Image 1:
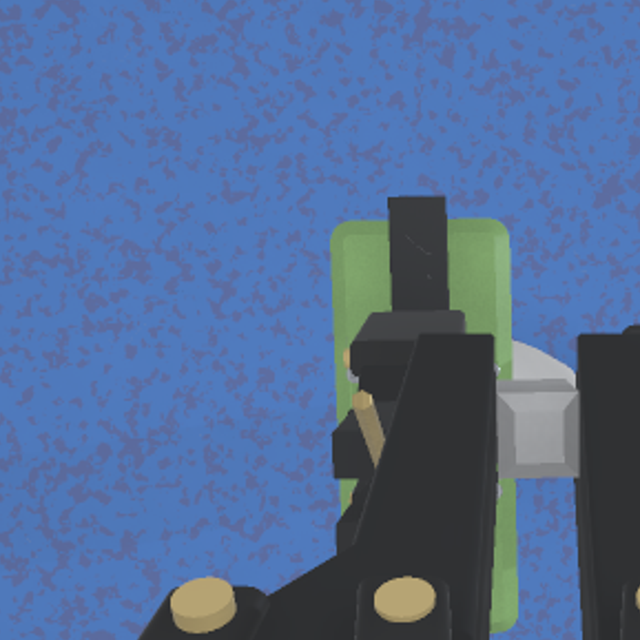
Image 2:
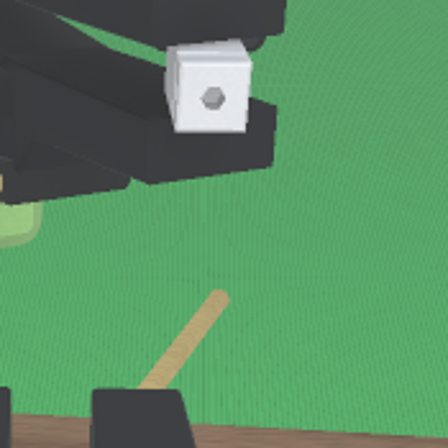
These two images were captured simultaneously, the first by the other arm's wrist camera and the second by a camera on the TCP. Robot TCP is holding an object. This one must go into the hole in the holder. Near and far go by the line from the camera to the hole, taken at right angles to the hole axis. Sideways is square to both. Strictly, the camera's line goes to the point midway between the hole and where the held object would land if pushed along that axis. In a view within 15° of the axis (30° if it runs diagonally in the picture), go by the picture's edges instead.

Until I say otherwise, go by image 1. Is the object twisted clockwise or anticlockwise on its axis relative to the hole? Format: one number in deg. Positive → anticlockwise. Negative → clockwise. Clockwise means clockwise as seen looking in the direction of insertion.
0
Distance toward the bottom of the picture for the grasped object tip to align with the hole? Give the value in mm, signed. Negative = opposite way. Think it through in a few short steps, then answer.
Tip at [361, 399], hole at [530, 415]
Gap along the axis ≈ 12.1 mm
Pushed straight in, it lands at [351, 407]
Its miss has a component of 8.6 px toward the top of the picture
Scale that way ≈ 7.76 px/mm
Offset = 8.6 / 7.76 = 1.1 mm
=> 1.1
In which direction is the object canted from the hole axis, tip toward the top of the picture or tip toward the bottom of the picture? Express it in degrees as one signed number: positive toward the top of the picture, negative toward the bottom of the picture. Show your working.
Tip at [361, 399]
20 mm back along its center line: [374, 438]
If it were straight, that would be at [376, 389]
The difference has a component of 48.3 px toward the bottom of the picture
At about 6.36 px/mm, that's 48.3 / 6.36 = 7.6 mm
Its rear end leans asin(7.6 / 20) = 22° that way, so its tip points toward the top of the picture
=> 22
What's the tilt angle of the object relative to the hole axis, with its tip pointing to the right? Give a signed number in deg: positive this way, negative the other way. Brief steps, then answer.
Tip at [361, 399]
20 mm back along its center line: [374, 438]
If it were straight, that would be at [376, 389]
The difference has a component of 1.1 px to the left
At about 6.42 px/mm, that's 1.1 / 6.42 = 0.2 mm
Its rear end leans asin(0.2 / 20) = 1° that way, so its tip points to the right
=> 1
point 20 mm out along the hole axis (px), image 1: [525, 402]
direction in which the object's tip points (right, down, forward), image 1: [0.05, -0.29, -0.96]
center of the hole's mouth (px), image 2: [213, 98]
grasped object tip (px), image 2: [219, 298]
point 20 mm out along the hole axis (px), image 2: [230, 143]
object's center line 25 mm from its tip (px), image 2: [159, 378]
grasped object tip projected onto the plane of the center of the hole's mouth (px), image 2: [210, 264]
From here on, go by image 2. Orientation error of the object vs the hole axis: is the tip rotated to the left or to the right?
right
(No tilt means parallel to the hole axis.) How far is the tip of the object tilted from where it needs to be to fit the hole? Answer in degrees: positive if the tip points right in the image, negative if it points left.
+21°
